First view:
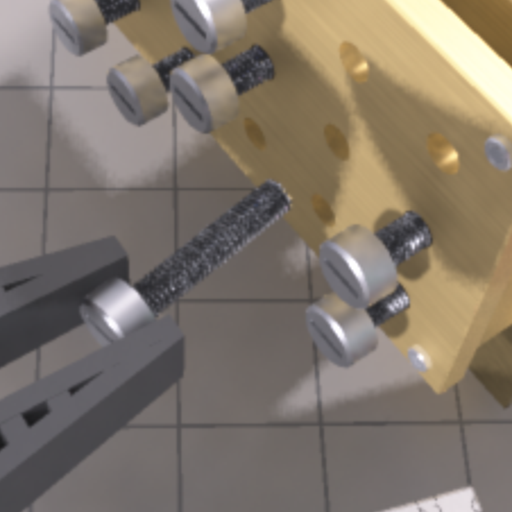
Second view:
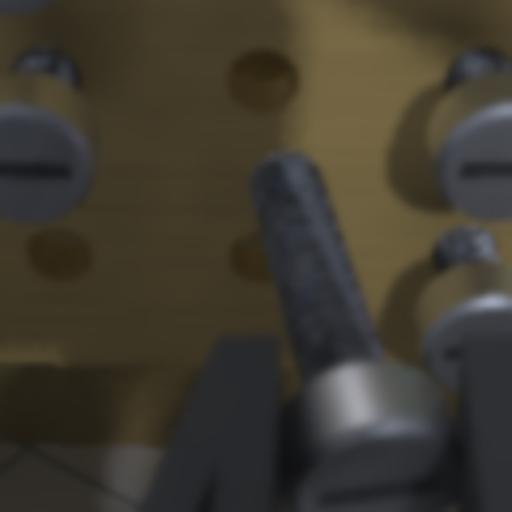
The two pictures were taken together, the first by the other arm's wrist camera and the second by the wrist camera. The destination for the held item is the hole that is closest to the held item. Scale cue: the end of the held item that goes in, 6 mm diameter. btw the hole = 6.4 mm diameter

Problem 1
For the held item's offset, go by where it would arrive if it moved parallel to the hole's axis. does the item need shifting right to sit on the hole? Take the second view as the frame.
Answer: no
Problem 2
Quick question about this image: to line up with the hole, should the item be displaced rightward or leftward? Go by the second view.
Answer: It should be displaced leftward.
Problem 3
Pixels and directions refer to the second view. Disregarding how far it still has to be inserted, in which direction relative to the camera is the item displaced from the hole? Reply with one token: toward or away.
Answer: away
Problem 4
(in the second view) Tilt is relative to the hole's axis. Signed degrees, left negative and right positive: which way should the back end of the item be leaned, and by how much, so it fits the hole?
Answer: -8°
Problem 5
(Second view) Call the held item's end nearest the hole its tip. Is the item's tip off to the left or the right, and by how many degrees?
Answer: The left, 8°
